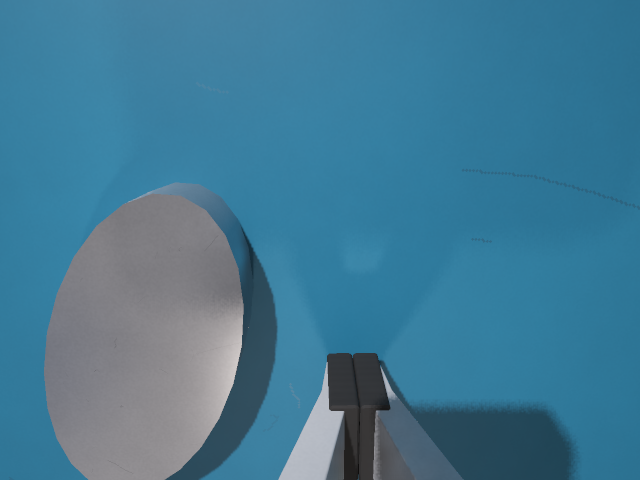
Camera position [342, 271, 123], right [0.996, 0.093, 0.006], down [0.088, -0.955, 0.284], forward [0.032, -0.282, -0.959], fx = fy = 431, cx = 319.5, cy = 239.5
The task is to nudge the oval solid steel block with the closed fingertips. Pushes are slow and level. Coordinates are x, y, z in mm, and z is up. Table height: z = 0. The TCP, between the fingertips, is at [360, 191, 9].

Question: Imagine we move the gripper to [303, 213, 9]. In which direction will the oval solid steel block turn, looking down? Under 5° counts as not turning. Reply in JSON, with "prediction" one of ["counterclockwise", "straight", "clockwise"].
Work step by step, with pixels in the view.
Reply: The push goes from [351, 386] to [163, 304].
In the view, it goes mostly left.
The center of mass is at [153, 342].
The push's line passes above the center of mass.
Pushing left, above the center of mass, turns it counterclockwise.
Answer: {"prediction": "counterclockwise"}
